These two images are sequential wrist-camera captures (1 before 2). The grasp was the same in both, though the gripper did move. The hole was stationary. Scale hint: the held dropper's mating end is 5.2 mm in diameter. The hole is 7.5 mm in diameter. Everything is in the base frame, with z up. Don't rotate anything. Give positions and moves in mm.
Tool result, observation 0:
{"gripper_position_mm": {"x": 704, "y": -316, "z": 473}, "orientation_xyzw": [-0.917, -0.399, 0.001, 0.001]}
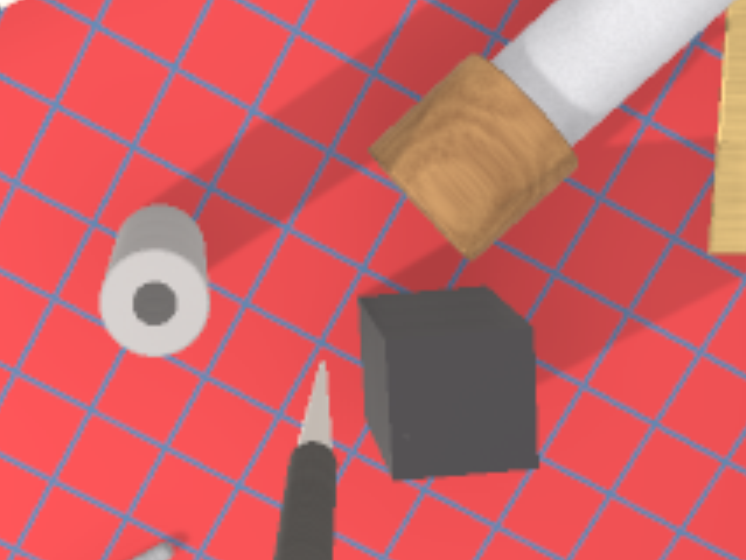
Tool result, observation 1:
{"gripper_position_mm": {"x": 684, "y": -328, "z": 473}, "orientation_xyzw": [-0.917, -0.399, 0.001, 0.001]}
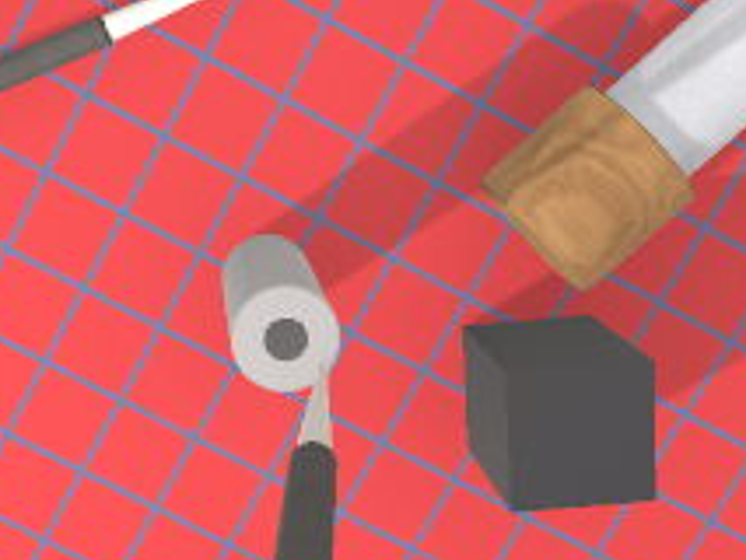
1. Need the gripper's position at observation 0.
{"x": 704, "y": -316, "z": 473}
